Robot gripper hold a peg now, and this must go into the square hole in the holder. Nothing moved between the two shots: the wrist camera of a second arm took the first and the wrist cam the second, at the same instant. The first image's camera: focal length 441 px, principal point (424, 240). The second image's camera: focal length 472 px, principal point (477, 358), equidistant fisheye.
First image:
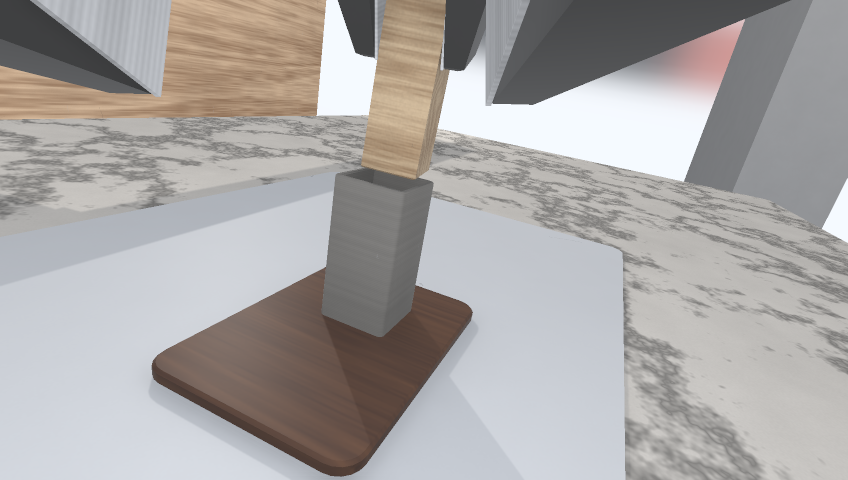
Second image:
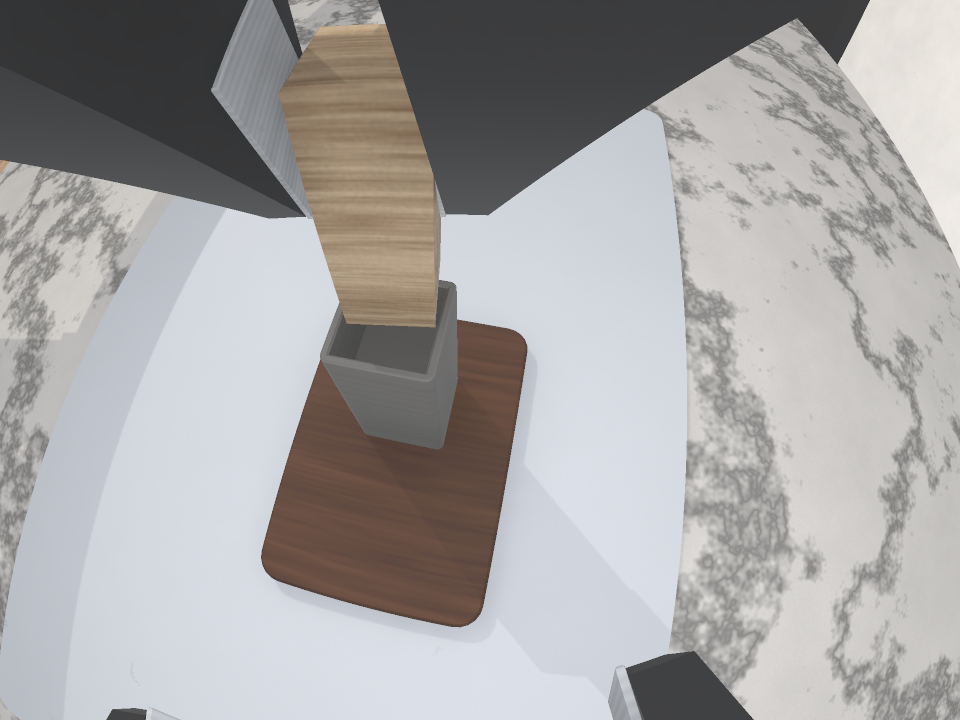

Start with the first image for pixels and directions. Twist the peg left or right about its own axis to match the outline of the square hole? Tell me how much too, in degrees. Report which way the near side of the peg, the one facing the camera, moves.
left, 9.5°

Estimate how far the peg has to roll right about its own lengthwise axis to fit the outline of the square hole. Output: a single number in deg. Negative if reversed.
-9.5

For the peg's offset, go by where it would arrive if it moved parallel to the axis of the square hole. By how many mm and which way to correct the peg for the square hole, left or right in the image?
2.5 mm left

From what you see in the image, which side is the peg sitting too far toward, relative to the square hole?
The right

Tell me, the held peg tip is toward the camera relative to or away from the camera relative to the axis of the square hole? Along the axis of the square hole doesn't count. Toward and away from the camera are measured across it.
away

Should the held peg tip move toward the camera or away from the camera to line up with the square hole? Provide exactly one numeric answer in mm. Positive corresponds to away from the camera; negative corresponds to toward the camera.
-5.3

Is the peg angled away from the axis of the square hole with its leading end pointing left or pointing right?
left

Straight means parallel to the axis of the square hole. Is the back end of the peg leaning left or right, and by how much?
Right, 1.8°

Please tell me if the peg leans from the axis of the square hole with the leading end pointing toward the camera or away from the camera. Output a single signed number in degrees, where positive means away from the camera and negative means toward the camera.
1.1
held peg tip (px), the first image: (396, 169)
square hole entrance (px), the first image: (386, 177)
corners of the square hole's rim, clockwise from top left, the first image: (341, 174), (374, 167), (428, 181), (401, 190)
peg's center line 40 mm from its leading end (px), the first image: (421, 32)
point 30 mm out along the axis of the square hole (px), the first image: (401, 74)
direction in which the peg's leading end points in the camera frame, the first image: [-0.20, 0.91, 0.35]
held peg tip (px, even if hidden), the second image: (395, 289)
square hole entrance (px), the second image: (389, 319)
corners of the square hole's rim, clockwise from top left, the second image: (358, 273), (447, 287), (425, 372), (328, 353)
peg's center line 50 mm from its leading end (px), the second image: (369, 63)
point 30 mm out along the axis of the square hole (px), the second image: (364, 213)
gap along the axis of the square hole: 2.0 mm
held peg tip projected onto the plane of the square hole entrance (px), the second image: (396, 295)
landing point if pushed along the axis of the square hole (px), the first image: (395, 175)
